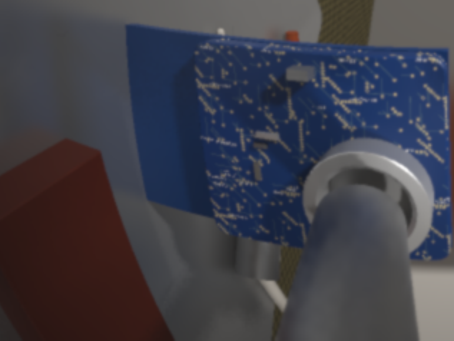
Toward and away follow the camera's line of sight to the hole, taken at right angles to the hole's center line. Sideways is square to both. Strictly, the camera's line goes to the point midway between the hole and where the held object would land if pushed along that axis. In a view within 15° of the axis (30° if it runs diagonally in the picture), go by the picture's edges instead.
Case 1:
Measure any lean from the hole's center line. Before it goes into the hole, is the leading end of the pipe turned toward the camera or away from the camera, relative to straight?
away
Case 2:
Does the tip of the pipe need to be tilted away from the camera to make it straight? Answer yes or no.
no
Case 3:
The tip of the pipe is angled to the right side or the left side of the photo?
It is angled to the left side.
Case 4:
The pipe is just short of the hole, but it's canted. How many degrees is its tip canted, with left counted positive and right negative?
+7°
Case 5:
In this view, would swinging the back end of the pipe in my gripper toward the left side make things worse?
No
